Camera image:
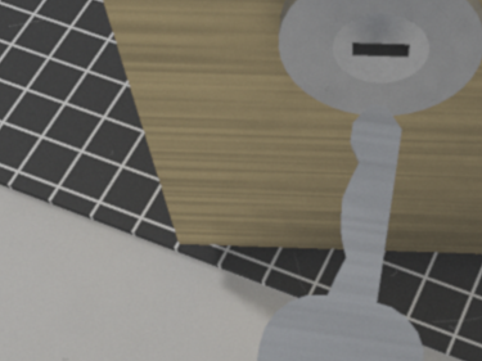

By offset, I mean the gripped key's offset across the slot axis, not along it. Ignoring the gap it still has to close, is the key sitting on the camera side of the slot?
No
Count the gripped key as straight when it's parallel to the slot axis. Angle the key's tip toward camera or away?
away
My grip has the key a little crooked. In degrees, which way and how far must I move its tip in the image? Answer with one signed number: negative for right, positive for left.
6.8°
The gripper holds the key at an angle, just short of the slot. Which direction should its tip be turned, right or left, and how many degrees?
Left, 6.8 degrees
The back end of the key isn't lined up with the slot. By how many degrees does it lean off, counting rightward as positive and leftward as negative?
-6.8°
